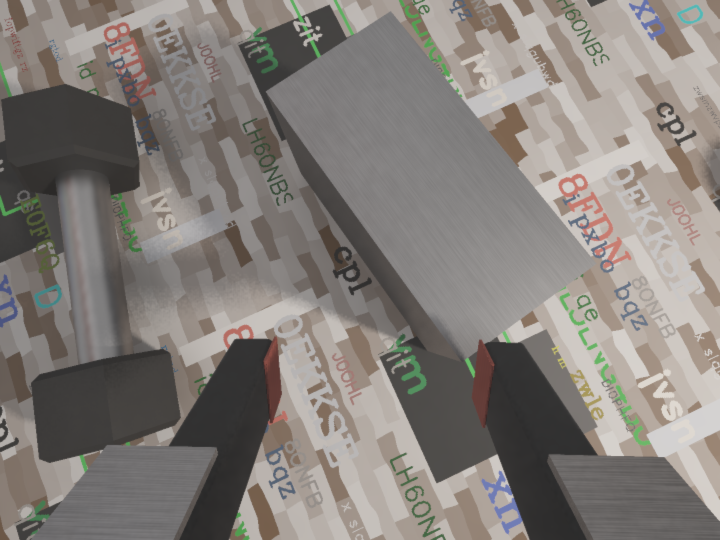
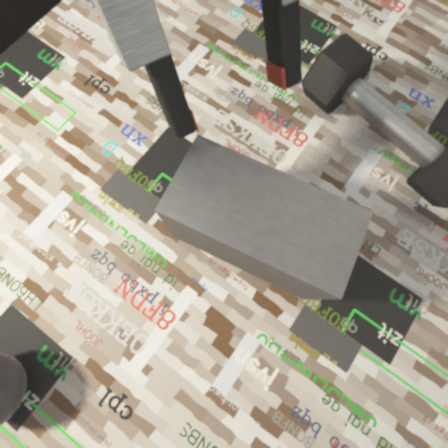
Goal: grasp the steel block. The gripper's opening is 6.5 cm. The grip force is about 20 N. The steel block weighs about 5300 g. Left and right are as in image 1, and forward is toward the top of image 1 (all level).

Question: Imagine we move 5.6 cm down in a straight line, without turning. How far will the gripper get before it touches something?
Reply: About 1.3 cm
